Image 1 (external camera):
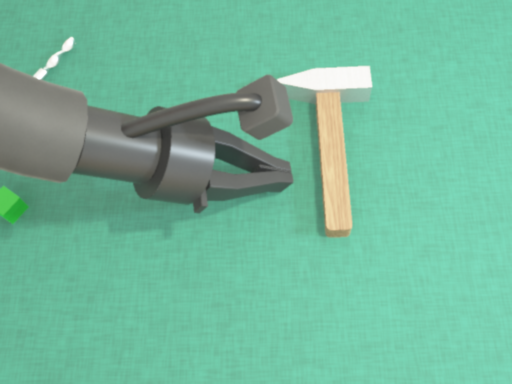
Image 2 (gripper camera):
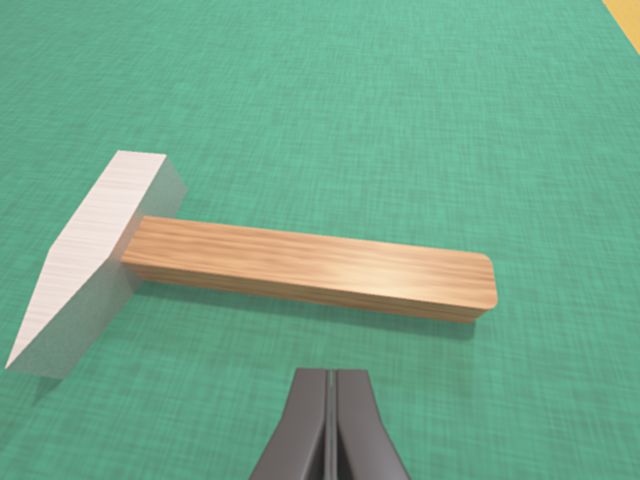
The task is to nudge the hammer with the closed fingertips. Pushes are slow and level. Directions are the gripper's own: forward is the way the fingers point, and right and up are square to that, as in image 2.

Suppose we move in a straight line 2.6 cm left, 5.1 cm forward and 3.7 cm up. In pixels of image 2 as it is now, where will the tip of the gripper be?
[271, 230]

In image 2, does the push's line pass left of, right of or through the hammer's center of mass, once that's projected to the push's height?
Right of it

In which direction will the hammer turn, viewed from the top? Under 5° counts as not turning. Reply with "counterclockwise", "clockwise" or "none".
counterclockwise
